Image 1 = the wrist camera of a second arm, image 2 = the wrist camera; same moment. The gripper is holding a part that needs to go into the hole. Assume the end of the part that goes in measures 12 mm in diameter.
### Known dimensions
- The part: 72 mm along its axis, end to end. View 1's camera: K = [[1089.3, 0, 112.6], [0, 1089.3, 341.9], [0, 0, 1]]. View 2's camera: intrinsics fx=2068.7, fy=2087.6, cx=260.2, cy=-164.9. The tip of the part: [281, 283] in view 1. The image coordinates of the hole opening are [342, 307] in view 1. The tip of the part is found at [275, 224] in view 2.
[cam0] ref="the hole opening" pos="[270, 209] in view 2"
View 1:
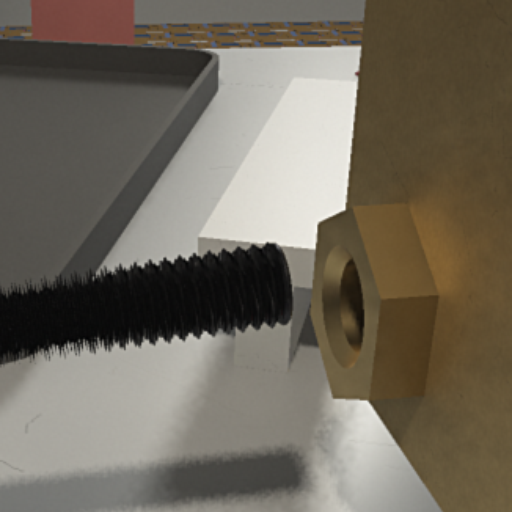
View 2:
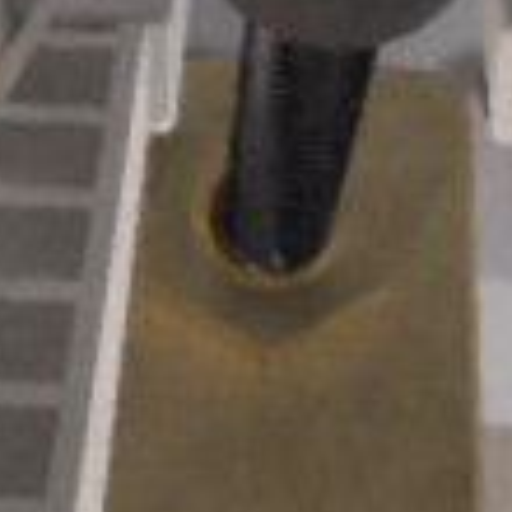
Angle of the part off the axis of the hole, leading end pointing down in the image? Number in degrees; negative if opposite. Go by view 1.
-4

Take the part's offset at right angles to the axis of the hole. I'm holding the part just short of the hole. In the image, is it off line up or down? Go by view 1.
up

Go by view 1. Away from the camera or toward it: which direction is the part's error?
Toward the camera.
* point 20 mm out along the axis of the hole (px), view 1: [202, 317]
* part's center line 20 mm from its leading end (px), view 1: [138, 304]
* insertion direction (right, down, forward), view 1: [0.99, -0.08, 0.12]
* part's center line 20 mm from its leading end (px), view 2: [290, 143]
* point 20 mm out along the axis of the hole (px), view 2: [283, 147]
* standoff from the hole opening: 9.0 mm
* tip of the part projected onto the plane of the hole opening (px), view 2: [269, 249]
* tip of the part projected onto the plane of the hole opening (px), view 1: [345, 278]
